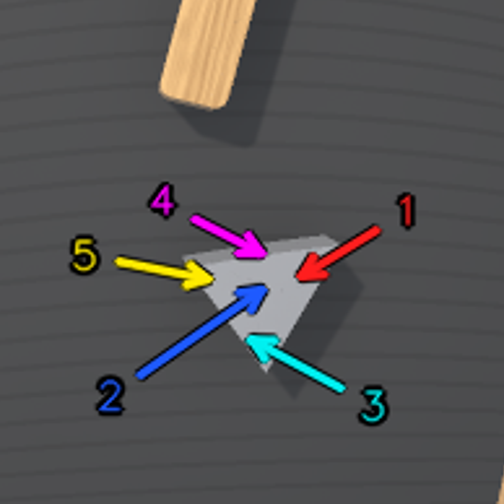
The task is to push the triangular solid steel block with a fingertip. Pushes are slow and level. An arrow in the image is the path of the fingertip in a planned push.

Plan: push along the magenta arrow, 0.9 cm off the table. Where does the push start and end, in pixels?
From [194, 219] to [261, 253]

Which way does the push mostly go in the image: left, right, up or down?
right

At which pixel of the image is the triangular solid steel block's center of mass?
[260, 288]

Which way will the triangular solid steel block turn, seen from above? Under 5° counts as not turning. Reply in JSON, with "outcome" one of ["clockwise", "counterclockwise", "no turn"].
{"outcome": "clockwise"}
